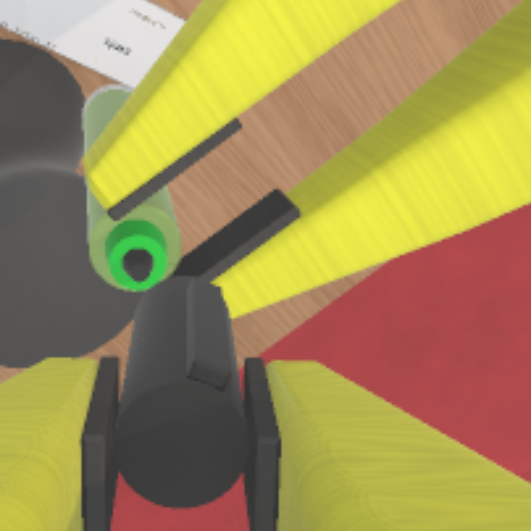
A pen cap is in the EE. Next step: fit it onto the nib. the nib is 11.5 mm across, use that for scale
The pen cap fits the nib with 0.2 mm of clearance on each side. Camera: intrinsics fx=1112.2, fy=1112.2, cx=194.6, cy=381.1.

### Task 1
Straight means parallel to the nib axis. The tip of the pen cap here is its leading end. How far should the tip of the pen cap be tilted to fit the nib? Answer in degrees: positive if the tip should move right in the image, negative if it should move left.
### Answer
-4°
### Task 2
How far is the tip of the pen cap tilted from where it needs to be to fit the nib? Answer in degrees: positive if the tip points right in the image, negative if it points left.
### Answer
+4°
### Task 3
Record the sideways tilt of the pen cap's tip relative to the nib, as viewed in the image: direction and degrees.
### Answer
Right, 4°
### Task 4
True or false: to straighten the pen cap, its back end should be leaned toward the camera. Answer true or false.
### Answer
false
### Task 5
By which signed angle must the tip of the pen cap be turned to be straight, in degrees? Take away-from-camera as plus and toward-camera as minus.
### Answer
-9°
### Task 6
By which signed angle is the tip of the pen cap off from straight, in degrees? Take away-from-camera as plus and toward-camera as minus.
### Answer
+9°
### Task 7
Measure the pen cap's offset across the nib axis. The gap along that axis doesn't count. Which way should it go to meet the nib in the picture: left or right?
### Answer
Left
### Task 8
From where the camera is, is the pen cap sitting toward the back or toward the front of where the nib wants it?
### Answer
back
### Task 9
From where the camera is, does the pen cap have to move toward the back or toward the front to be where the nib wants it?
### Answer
front
